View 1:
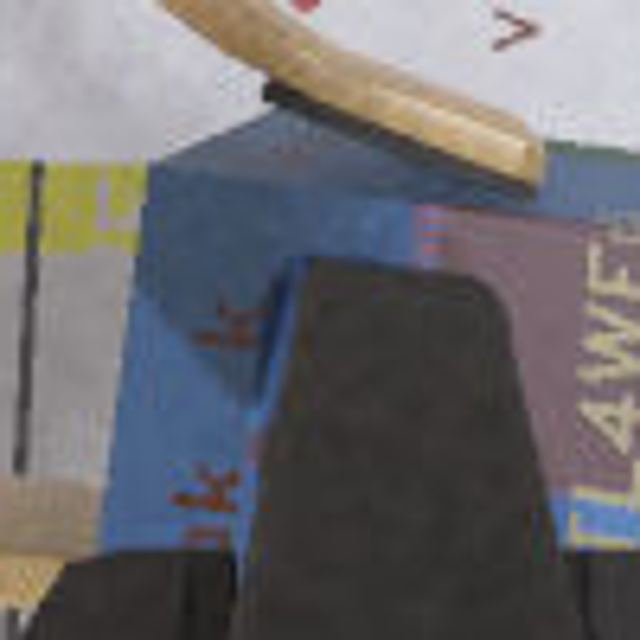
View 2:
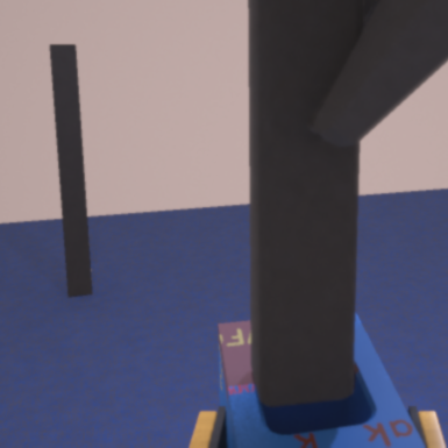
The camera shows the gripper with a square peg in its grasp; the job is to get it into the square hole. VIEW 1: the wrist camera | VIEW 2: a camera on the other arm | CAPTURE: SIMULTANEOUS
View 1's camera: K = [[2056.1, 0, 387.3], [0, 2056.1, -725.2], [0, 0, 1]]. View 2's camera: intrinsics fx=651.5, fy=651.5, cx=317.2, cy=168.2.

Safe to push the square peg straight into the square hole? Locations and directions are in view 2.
Not yet. Tilt the square peg's back end 9 deg closer to the camera, pivoting on its leading end. Move the square peg 2.0 mm right. Then slide it straight in.

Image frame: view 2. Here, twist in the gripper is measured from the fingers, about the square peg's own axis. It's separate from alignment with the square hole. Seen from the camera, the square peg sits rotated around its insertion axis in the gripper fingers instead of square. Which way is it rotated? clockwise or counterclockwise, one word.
clockwise

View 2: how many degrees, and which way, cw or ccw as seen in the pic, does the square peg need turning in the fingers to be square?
7° ccw
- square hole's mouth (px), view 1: (377, 400)
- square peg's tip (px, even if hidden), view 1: (390, 378)
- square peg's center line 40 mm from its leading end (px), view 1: (391, 577)
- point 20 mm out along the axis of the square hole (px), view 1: (326, 473)
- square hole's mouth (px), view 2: (311, 389)
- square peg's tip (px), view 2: (300, 381)
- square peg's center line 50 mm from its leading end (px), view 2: (302, 67)
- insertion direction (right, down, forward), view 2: [-0.03, 0.94, 0.35]
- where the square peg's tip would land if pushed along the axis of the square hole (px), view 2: (299, 387)
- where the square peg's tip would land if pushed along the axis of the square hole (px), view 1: (393, 375)
